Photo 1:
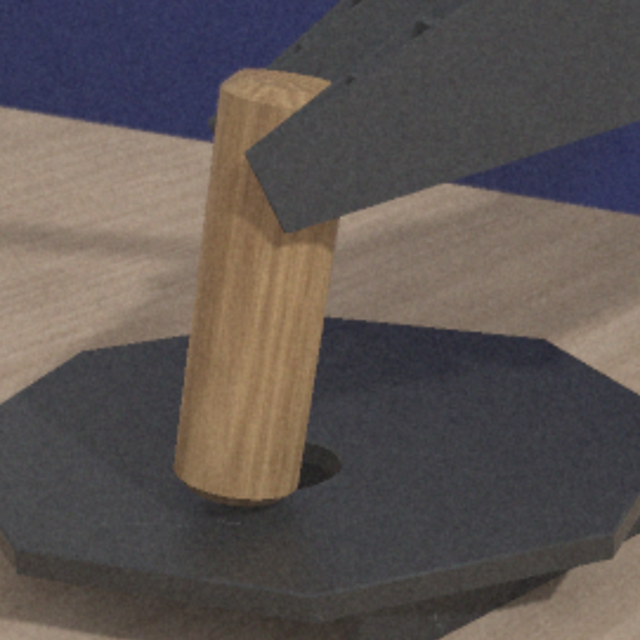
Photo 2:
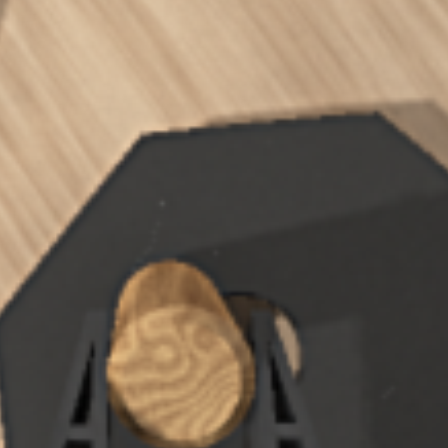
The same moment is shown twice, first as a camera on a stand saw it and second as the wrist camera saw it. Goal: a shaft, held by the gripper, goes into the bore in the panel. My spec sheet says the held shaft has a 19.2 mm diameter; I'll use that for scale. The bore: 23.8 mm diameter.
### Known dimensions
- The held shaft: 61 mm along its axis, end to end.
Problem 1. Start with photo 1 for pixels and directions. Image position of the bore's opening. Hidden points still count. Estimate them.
[266, 462]

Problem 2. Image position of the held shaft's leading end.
[234, 487]

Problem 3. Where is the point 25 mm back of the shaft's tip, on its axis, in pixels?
[256, 330]

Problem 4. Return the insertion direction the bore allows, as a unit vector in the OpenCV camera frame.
[0.03, 0.87, 0.49]

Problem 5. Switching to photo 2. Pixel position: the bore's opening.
[242, 356]

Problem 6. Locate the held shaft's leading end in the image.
[169, 310]

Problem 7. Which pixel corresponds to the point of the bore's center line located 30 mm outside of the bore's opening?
[263, 360]

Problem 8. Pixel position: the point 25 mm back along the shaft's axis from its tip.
[173, 333]

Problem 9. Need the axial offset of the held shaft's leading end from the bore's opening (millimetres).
3

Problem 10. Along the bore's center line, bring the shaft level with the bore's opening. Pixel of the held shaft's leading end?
[168, 311]

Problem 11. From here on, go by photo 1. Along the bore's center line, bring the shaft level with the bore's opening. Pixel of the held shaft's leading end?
[235, 502]

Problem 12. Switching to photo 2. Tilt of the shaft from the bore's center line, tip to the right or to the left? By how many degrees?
1° right

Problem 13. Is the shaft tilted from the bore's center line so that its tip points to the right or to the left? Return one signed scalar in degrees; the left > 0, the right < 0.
-1

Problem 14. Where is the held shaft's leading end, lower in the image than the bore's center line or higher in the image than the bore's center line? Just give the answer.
higher

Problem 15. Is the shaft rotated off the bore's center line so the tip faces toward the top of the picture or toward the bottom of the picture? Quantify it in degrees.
10° up

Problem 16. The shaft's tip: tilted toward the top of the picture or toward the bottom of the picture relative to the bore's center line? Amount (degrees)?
10° up
